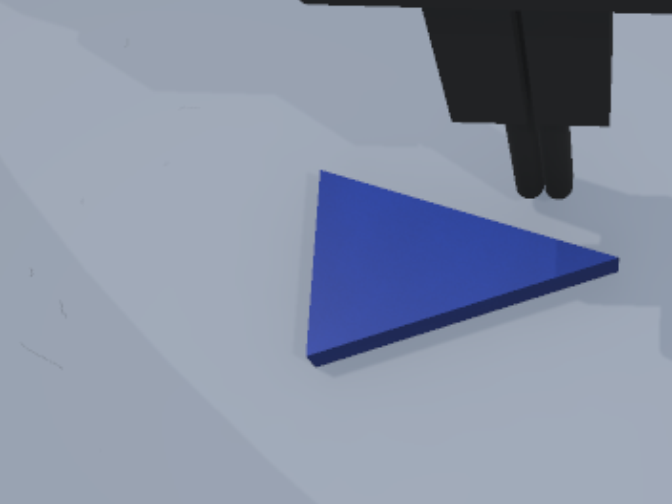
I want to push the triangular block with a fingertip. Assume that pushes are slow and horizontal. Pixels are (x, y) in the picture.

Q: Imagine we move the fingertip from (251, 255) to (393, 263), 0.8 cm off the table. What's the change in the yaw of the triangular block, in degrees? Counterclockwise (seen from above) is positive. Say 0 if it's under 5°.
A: 0
